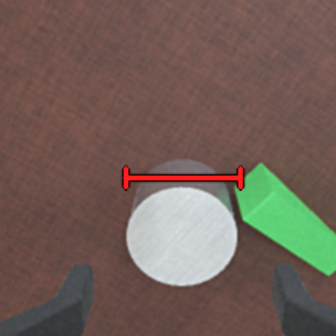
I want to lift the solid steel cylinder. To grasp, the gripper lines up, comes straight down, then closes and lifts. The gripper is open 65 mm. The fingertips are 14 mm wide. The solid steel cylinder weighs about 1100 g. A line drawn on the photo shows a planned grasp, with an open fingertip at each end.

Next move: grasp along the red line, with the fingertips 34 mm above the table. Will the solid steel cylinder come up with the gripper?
No
